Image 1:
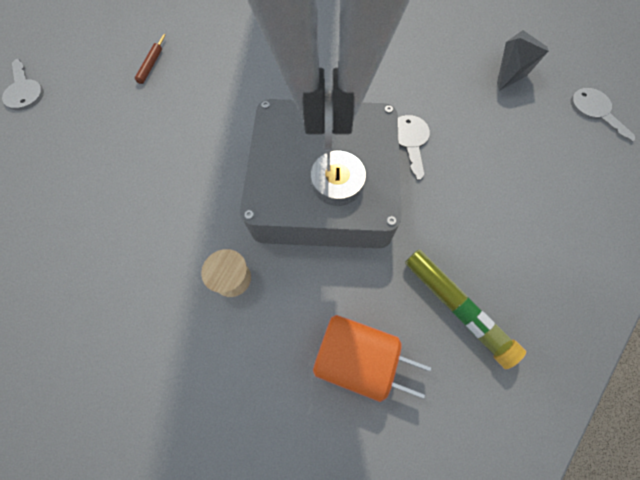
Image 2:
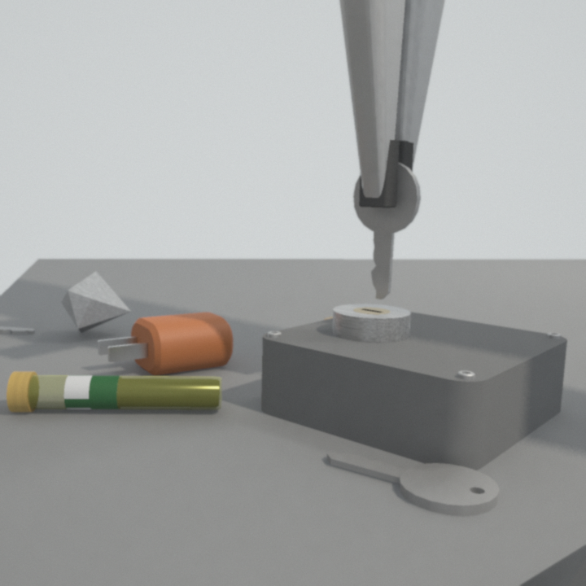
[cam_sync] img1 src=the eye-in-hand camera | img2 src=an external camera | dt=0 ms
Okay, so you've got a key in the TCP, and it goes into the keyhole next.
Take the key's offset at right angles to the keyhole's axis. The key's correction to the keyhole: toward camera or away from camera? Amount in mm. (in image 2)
Toward camera, 4.2 mm.
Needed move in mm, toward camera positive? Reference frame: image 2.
4.2 mm
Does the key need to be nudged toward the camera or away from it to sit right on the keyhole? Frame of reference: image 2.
Toward it
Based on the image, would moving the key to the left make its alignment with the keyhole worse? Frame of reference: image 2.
No
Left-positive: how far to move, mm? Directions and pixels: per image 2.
2.7 mm
